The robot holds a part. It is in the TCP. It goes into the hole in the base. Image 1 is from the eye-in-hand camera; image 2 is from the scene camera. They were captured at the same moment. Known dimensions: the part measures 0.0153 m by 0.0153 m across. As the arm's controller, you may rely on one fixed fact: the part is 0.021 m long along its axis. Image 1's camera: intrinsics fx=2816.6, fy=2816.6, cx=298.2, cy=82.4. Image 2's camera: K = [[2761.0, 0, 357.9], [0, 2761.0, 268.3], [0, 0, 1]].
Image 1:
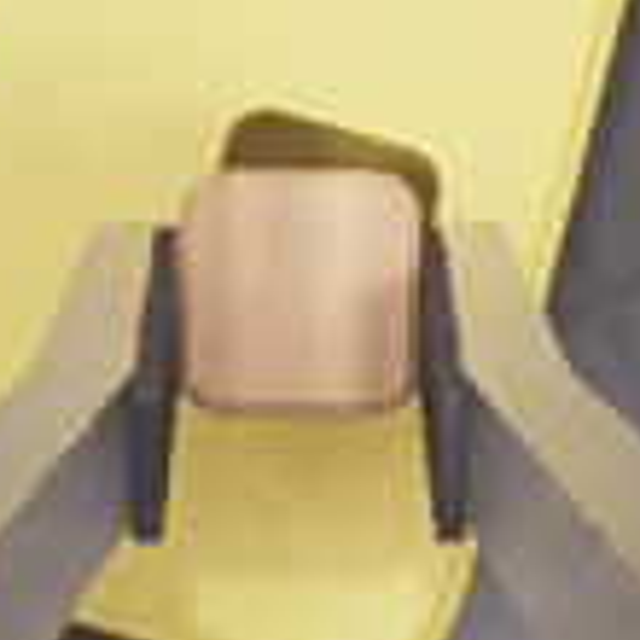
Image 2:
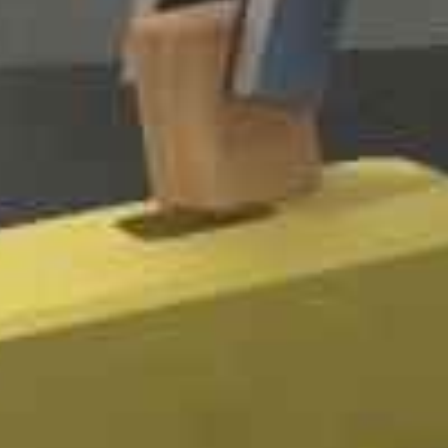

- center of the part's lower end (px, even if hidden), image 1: [298, 309]
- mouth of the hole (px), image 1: [314, 235]
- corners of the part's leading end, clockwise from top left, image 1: [201, 212], [395, 212], [396, 408], [200, 408]
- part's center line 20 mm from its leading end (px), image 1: [298, 293]
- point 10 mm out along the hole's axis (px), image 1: [314, 223]
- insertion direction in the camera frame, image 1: [0.00, 0.13, 0.99]
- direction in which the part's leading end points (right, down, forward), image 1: [0.00, 0.13, 0.99]
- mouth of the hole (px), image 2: [194, 218]
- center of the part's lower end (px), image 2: [238, 196]
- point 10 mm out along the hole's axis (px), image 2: [181, 130]
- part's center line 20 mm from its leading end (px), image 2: [213, 20]
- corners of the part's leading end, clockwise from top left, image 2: [154, 204], [255, 178], [323, 188], [220, 215]
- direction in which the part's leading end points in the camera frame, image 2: [0.13, 0.97, 0.22]
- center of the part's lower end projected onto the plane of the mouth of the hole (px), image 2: [240, 208]
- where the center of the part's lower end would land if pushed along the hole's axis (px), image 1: [298, 311]
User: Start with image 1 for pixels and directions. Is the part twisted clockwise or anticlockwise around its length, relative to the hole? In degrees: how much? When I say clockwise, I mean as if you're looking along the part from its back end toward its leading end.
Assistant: anticlockwise, 16 degrees
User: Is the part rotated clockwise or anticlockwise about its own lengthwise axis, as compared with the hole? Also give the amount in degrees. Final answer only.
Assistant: anticlockwise, 16 degrees
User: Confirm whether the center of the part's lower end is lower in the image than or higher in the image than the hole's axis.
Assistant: lower
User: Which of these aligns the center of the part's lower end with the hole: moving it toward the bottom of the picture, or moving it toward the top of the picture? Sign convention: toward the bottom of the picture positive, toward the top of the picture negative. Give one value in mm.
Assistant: -5.4
